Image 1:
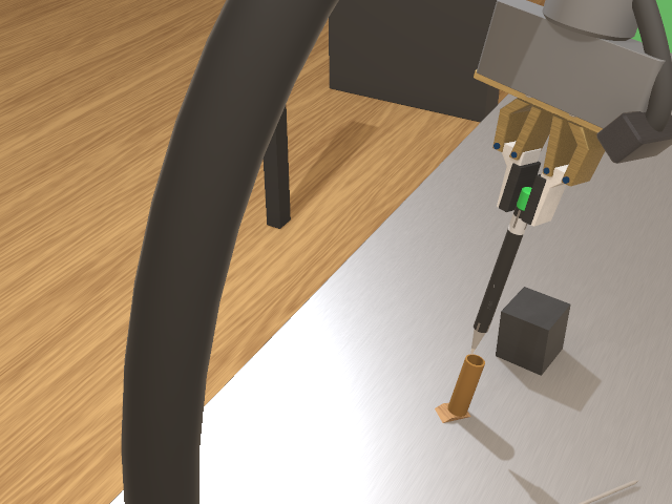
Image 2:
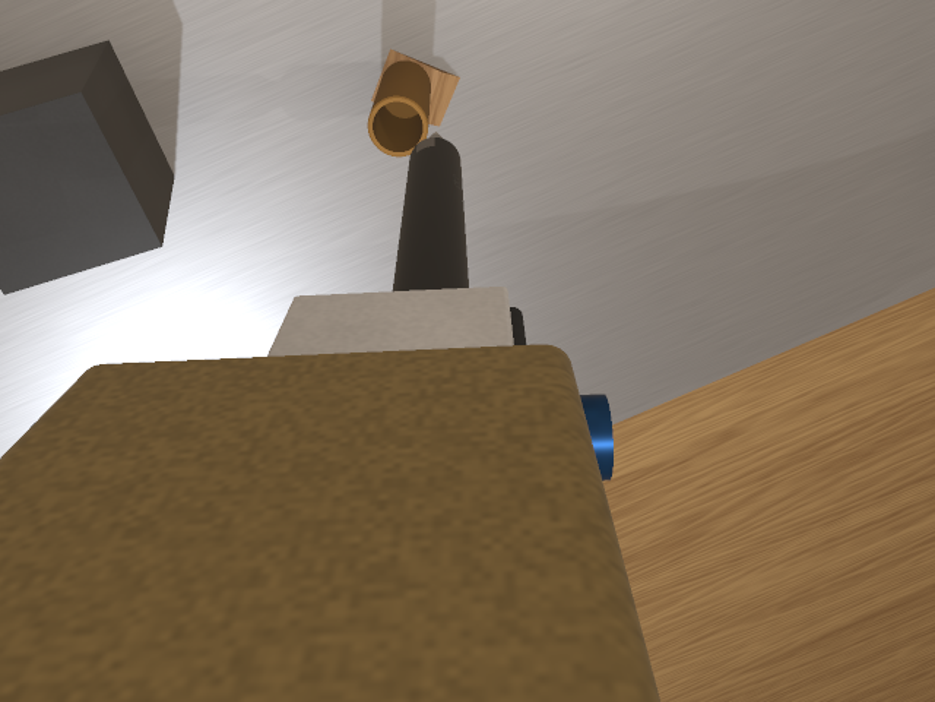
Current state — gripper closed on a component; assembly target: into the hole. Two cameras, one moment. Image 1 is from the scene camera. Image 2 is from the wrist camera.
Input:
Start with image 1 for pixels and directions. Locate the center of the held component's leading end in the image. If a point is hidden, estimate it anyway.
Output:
(471, 354)
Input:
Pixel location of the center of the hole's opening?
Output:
(475, 360)
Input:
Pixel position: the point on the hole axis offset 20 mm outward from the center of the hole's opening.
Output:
(482, 339)
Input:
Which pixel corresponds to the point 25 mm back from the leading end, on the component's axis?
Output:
(480, 328)
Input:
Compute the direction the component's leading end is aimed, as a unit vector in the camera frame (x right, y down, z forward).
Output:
[-0.20, 0.85, 0.49]
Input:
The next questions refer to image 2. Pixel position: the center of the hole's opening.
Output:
(397, 127)
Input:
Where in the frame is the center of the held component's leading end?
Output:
(436, 134)
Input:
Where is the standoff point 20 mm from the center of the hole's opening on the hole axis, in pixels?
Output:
(393, 148)
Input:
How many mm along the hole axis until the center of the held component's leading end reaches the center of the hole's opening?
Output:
9.8 mm
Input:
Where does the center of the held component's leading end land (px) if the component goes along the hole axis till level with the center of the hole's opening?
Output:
(436, 124)
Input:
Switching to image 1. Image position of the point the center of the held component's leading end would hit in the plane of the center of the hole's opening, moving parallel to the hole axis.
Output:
(467, 364)
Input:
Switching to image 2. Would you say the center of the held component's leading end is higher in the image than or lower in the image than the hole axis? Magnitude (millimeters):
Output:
0.7 mm higher
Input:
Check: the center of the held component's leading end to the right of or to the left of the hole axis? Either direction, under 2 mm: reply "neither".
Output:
right
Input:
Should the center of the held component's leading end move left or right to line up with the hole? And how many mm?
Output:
10.2 mm left
